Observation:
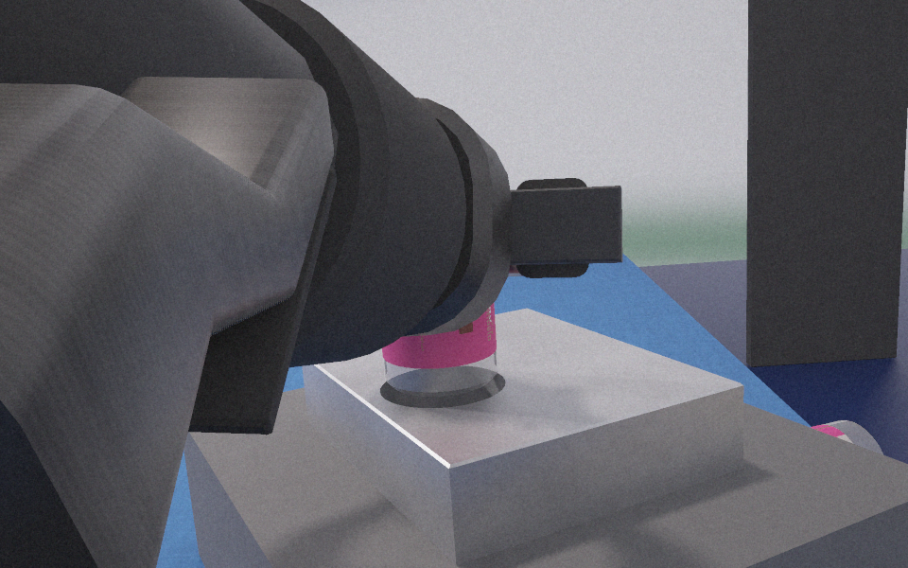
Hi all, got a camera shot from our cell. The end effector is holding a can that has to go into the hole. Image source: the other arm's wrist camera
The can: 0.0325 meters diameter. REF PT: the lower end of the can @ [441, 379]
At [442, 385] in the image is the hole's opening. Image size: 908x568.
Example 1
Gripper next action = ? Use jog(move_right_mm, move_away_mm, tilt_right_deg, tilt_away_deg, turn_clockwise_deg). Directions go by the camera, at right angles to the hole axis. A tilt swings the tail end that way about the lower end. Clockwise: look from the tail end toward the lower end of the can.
jog(0.1, 0.2, 0, 0, 0)
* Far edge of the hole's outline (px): [441, 366]
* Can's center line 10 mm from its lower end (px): [439, 346]
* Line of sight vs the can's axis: 71 degrees
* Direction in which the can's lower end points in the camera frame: [0.07, 0.97, 0.22]
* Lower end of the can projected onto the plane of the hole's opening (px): [442, 385]
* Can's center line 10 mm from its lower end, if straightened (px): [439, 346]
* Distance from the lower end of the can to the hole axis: 0.000 m
